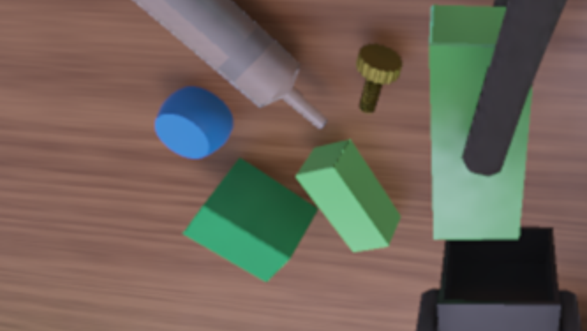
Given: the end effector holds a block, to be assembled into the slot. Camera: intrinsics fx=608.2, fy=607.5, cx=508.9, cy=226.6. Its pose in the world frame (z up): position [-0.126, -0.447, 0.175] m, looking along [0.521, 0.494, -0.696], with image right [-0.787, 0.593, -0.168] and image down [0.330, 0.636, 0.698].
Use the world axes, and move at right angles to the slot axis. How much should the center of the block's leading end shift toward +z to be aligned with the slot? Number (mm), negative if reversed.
-1

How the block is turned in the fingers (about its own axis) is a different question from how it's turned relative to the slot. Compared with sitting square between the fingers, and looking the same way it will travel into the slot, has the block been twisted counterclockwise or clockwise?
counterclockwise

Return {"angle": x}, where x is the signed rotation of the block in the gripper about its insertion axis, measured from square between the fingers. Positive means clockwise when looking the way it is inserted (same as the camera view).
{"angle": -4}

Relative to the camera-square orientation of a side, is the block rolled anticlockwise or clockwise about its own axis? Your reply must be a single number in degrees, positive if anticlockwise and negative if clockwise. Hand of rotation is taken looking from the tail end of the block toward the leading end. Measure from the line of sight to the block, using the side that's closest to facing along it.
3

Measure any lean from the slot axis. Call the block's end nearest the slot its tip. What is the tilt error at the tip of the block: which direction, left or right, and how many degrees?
Left, 2°

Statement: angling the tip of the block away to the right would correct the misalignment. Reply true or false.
true

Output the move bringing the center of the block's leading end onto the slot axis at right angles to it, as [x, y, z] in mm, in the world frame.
[-4.2, 3.3, -1.0]

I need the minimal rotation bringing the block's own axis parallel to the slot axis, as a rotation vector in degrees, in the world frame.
[0, 0, 2]

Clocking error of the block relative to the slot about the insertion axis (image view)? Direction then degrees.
CCW 4 deg
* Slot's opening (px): (499, 262)
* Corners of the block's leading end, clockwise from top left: (435, 189), (511, 189), (518, 240), (433, 240)
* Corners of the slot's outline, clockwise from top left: (451, 228), (548, 229), (554, 301), (443, 300)
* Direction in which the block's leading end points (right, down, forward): [-0.06, 0.76, 0.64]

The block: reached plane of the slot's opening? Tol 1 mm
No
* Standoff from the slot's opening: 15 mm
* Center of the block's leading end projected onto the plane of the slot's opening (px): (476, 262)
